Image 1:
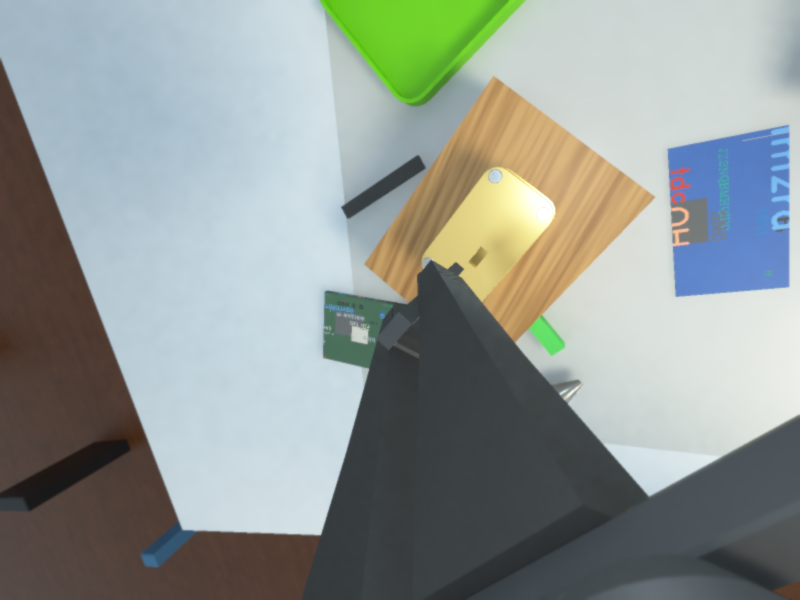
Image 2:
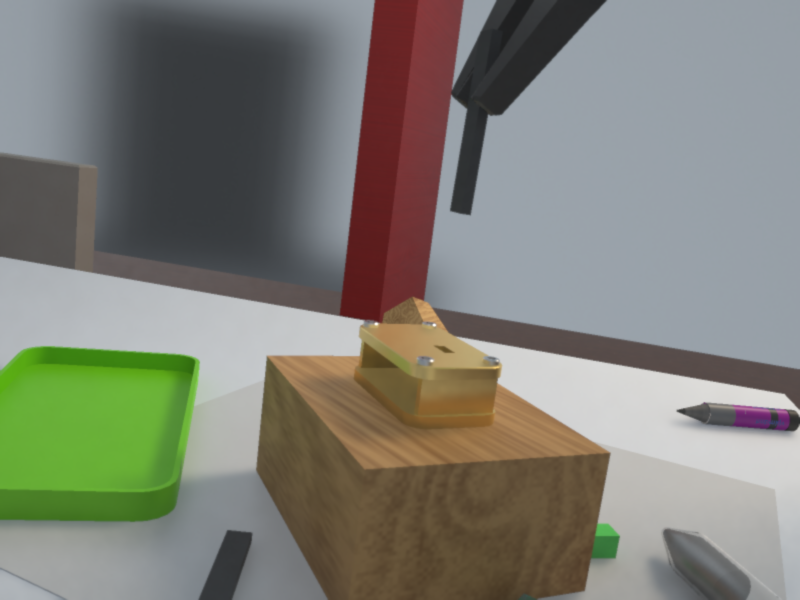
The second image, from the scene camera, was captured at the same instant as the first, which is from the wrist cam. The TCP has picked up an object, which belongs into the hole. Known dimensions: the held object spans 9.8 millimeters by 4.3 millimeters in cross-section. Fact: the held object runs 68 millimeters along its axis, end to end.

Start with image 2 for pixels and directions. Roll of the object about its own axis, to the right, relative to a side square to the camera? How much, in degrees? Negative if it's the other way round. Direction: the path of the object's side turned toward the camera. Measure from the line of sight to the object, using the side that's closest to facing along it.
27

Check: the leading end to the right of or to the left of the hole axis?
Left

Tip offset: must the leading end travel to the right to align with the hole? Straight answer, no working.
Yes

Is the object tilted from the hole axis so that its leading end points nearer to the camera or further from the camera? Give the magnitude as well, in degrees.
1 deg nearer

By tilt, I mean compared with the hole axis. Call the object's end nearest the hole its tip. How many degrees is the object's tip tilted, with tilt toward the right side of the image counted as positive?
-2°

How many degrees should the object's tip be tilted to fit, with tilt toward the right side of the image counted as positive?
2°
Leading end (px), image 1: (452, 274)
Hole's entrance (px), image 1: (478, 257)
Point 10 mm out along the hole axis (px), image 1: (474, 260)
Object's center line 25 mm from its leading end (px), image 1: (436, 289)
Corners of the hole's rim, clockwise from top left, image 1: (480, 246), (488, 252), (475, 268), (468, 262)
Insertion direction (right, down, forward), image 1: [0.35, -0.25, 0.90]
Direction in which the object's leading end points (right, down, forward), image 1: [0.33, -0.27, 0.91]
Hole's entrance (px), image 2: (444, 349)
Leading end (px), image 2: (460, 213)
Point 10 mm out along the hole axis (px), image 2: (447, 325)
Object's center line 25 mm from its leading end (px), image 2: (471, 148)
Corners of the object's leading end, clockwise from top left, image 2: (449, 211), (459, 212), (470, 215), (460, 214)
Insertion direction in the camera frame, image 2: [-0.12, 0.98, 0.19]
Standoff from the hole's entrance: 54.5 mm
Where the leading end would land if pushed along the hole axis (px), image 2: (441, 348)
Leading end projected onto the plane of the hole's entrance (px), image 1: (478, 254)

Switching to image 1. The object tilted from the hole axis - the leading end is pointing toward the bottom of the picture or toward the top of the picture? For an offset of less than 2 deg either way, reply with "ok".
ok

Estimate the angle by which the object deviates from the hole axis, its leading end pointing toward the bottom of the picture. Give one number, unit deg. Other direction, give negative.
-1
